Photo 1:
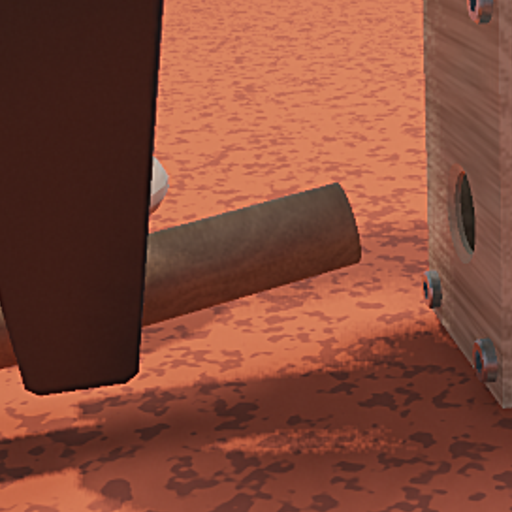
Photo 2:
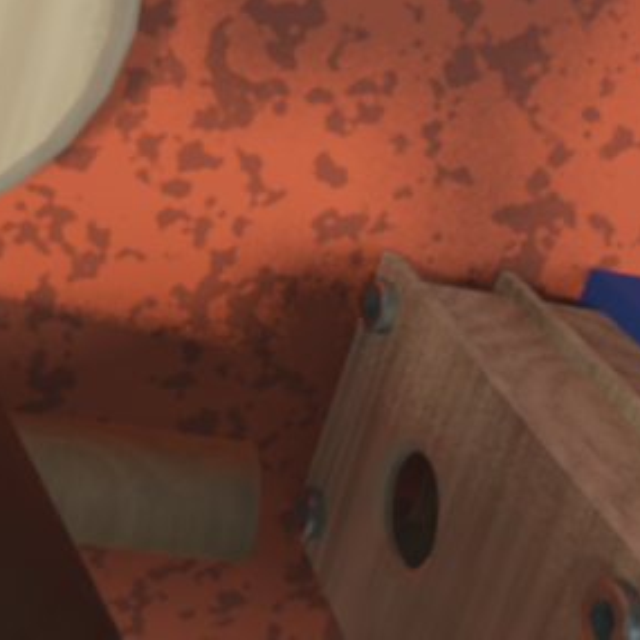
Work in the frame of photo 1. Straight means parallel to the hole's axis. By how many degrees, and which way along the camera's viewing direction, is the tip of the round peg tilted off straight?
3° away from the camera

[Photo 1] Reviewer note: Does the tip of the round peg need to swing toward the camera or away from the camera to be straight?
The tip needs to swing 3° toward the camera.

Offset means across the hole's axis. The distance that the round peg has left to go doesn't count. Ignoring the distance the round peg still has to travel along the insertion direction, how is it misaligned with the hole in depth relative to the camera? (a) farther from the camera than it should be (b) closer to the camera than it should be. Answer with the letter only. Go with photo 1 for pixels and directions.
b

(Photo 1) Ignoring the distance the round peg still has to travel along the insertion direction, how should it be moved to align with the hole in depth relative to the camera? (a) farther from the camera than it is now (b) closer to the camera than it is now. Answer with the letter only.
a

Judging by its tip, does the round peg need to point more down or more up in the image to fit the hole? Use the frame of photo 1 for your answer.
down
